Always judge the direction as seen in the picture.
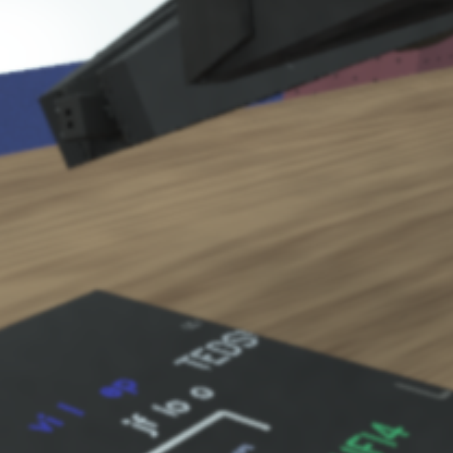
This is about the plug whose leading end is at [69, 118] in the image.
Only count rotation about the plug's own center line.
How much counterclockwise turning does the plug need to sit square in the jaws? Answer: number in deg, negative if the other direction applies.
+7.2
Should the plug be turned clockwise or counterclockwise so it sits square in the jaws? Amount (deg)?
counterclockwise, 7.2 degrees
